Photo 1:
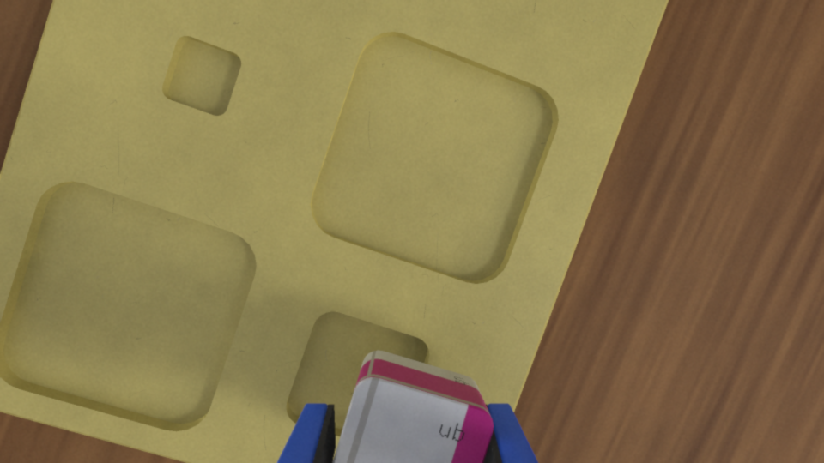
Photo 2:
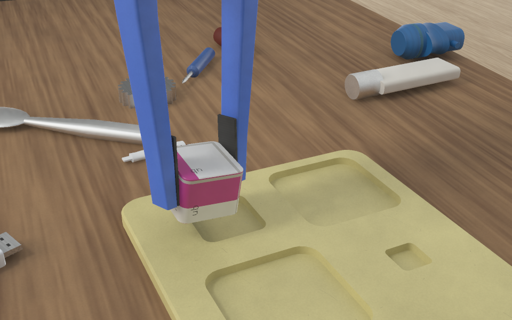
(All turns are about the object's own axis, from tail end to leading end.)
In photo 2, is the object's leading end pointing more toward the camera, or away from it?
Away

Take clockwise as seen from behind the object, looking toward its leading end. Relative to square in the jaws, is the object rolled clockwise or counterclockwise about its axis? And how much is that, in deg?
Clockwise, 17°

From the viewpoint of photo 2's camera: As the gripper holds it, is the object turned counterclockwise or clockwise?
Clockwise

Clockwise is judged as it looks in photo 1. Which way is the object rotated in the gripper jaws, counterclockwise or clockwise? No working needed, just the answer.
Clockwise

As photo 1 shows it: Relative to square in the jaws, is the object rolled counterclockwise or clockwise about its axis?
Clockwise
